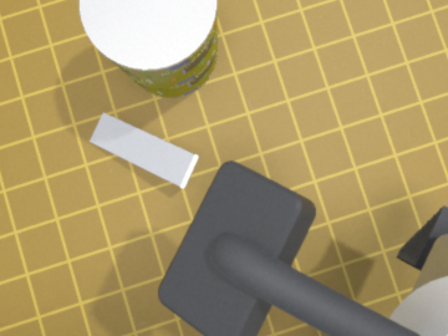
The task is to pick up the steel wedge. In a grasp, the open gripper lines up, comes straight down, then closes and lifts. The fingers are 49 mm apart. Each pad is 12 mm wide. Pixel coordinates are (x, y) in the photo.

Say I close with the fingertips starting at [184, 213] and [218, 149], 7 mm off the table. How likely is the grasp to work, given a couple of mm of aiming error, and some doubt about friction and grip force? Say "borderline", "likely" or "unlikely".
borderline
